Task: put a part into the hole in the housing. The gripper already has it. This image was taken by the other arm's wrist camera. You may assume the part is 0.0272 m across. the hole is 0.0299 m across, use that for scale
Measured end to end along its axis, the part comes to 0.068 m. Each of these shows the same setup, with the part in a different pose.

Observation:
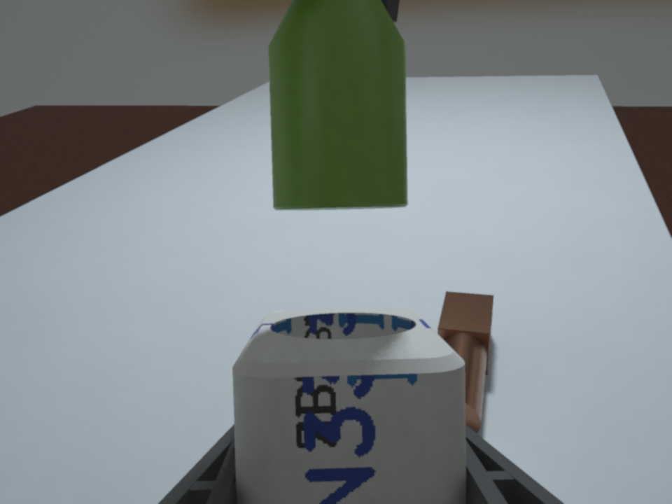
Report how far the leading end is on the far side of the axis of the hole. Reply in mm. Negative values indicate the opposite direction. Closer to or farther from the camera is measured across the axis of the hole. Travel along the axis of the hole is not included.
0.0
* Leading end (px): (340, 208)

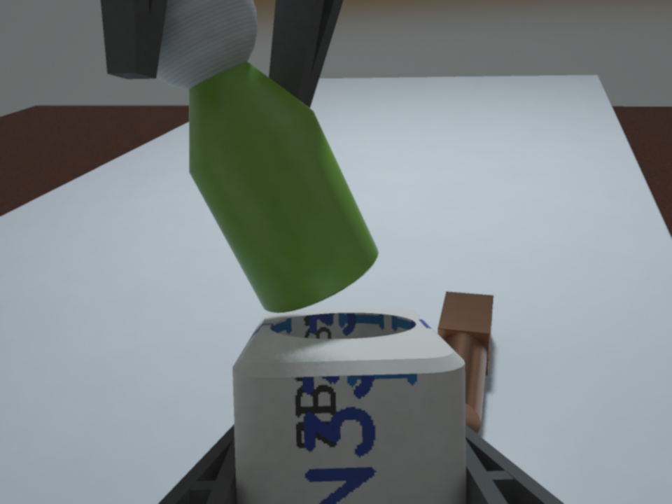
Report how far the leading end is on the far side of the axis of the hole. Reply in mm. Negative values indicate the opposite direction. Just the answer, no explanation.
4.9
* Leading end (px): (320, 278)

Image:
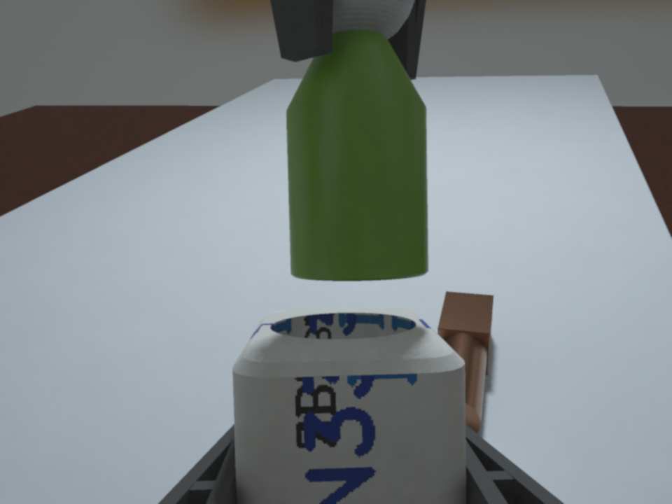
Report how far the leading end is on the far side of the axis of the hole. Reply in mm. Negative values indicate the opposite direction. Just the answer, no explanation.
-3.4
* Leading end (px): (359, 274)

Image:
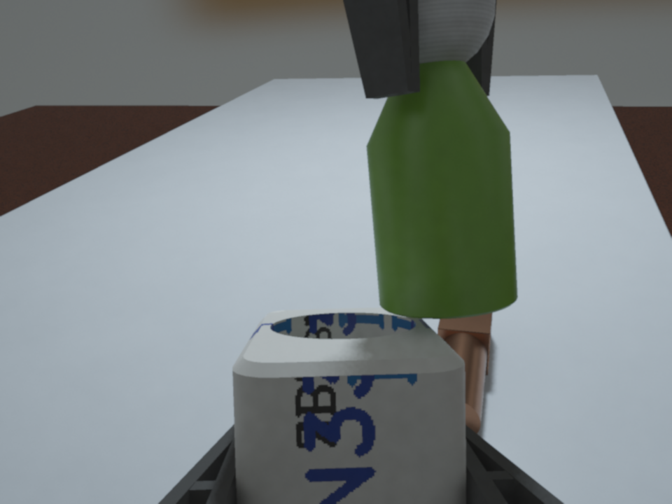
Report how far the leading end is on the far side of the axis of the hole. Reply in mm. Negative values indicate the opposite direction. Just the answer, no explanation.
-0.3
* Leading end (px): (447, 300)

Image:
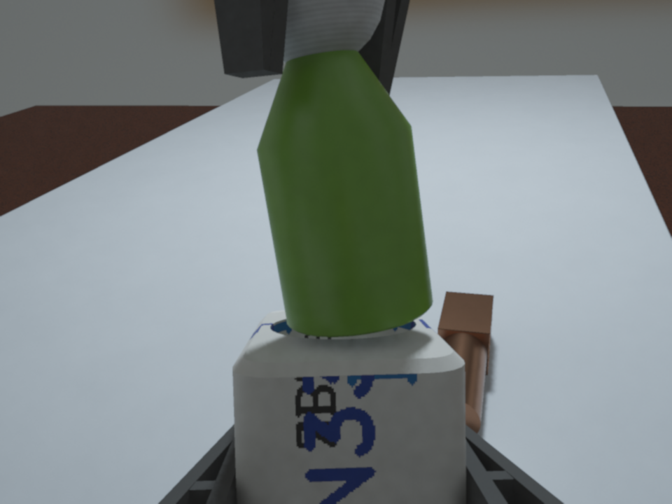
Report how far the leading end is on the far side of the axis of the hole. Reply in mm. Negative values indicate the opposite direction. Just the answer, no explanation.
-11.3
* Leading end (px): (359, 311)

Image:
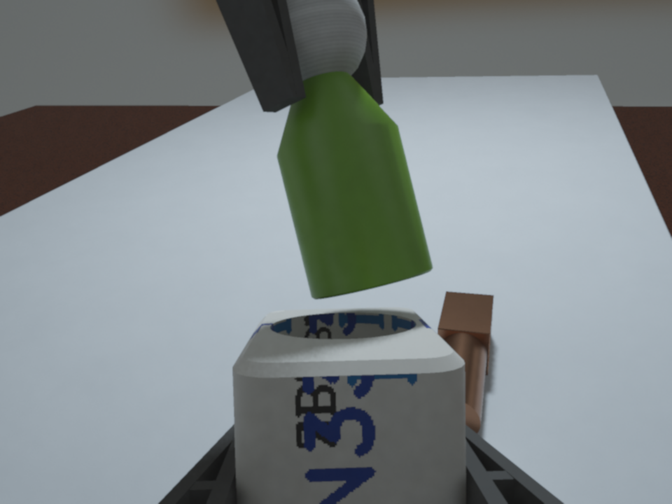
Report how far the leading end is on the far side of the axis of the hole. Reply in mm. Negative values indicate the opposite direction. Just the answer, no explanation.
8.4
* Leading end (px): (372, 284)

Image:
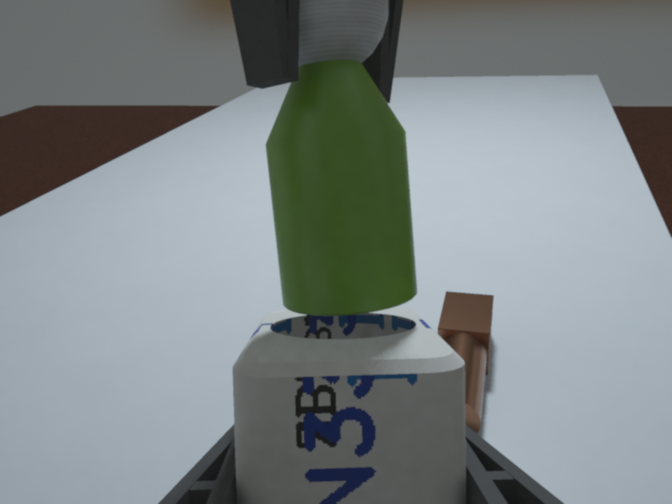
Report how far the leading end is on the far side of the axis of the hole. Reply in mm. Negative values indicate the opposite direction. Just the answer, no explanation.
-1.4
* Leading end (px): (350, 298)
